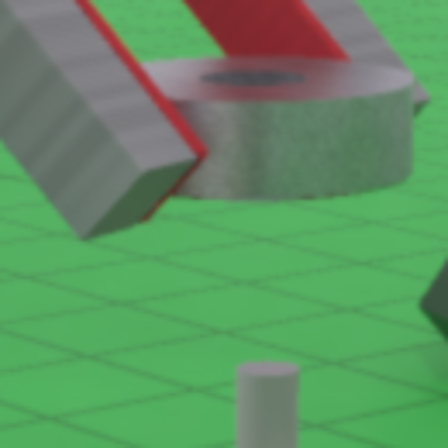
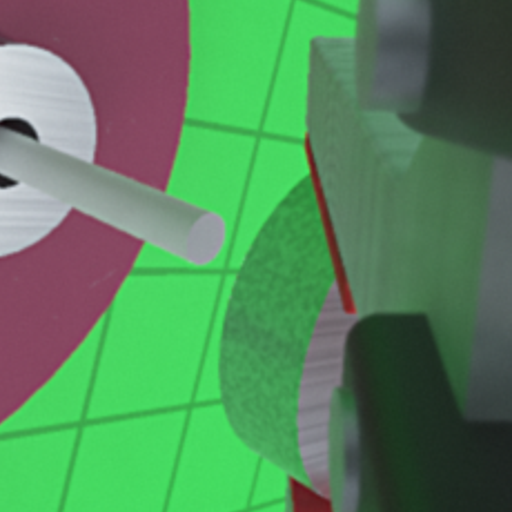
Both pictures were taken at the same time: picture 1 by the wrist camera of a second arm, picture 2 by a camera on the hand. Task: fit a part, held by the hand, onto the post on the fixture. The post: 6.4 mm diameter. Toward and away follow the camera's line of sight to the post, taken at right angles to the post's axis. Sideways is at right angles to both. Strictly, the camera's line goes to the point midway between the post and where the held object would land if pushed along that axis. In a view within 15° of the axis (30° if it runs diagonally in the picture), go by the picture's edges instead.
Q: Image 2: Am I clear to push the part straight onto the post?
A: Yes. It's lined up and straight, so slide it straight on.
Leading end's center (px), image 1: (253, 172)
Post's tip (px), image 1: (267, 368)
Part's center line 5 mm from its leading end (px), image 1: (253, 124)
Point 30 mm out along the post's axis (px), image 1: (270, 78)
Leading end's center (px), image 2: (330, 304)
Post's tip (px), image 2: (206, 239)
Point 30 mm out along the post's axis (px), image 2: (423, 333)
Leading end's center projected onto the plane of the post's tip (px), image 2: (194, 243)
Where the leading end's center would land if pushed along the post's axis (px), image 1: (251, 365)
